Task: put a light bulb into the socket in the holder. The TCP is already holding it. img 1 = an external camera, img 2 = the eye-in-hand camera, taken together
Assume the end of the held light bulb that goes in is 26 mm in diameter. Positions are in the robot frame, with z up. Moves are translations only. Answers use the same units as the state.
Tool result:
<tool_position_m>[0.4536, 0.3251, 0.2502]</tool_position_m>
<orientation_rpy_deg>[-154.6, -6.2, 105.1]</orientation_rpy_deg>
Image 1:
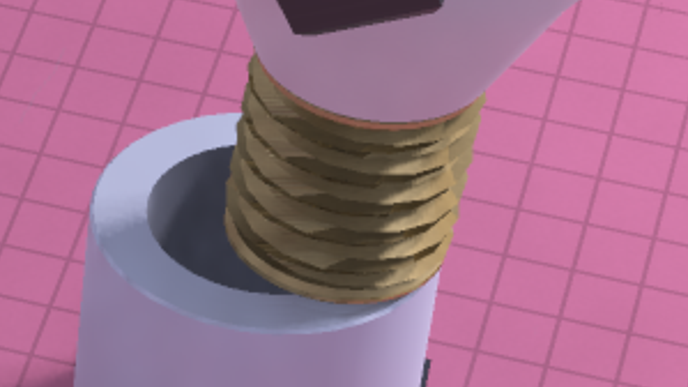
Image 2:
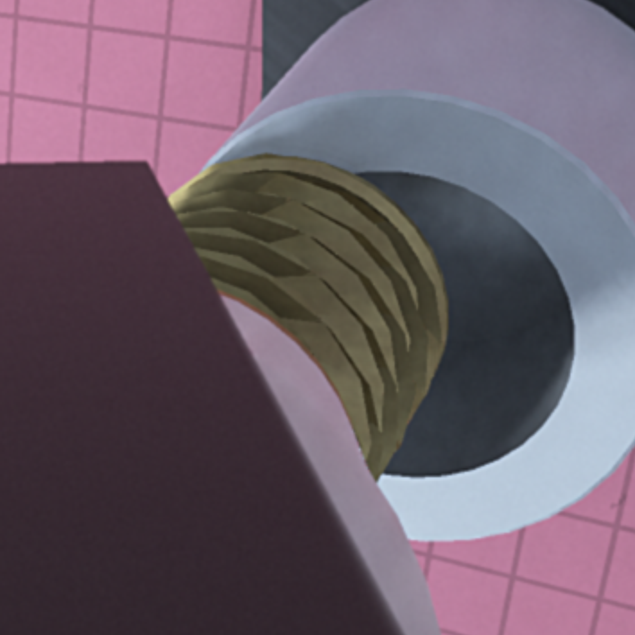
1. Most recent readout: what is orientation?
[-154.6, -6.2, 105.1]
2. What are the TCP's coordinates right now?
[0.4536, 0.3251, 0.2502]
